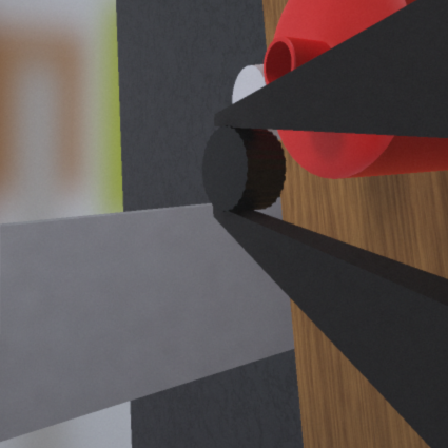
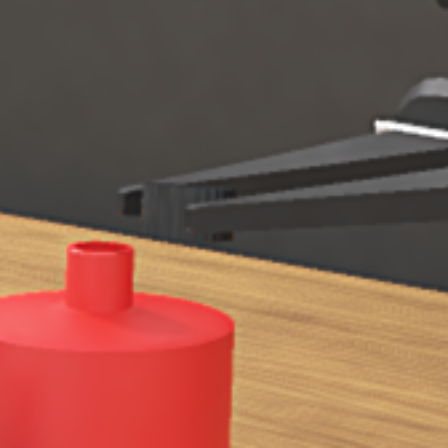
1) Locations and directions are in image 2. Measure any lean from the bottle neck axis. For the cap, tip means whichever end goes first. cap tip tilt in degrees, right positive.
-2

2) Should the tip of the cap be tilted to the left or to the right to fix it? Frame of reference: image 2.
The tip should be tilted to the right.

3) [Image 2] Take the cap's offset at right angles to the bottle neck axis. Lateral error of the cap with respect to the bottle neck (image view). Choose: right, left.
Right

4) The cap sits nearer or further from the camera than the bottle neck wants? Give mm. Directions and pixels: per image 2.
Nearer, 20 mm.

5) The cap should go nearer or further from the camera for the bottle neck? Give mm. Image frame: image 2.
Further, 20 mm.

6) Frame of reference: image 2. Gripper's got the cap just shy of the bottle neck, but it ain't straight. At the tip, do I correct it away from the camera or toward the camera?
Away

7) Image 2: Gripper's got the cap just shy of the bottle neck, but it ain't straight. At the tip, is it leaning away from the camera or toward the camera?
Toward

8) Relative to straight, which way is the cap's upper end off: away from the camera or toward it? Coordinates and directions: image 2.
Its upper end is off away from the camera.
